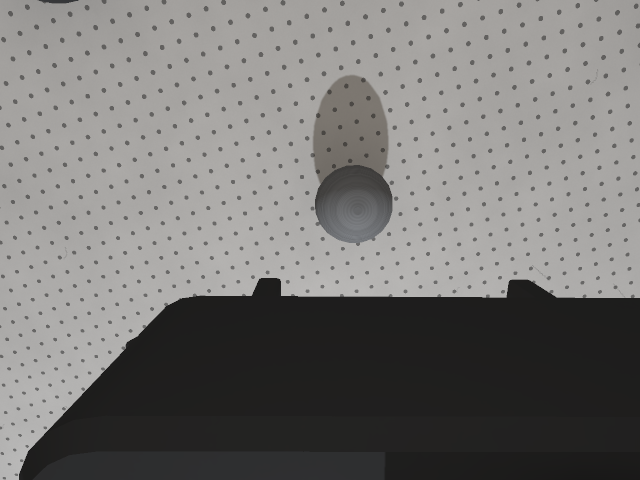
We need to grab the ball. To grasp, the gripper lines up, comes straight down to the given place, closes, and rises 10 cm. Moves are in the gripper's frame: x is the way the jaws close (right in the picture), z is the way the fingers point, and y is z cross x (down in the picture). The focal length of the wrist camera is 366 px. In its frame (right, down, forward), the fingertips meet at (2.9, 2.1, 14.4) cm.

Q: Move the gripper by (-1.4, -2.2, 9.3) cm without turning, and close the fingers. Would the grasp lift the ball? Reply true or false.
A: true

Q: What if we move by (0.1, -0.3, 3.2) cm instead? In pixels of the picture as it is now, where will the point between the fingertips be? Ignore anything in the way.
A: (383, 262)

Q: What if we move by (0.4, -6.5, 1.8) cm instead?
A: (404, 123)
